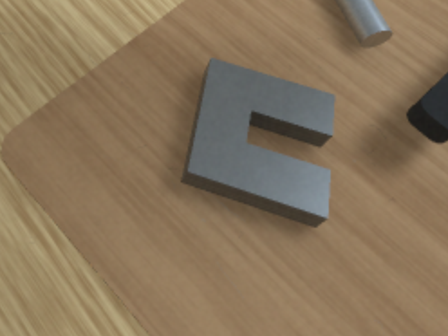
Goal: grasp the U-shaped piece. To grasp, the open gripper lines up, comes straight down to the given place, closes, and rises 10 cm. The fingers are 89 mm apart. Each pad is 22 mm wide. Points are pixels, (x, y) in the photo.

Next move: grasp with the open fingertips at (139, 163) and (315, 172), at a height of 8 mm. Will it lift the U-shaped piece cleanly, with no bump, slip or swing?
No
